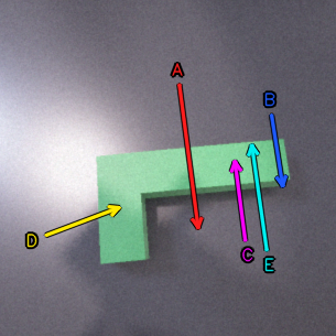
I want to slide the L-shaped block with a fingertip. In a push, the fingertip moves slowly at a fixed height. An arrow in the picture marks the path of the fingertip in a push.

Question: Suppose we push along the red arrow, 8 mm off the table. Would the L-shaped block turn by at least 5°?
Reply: Yes.
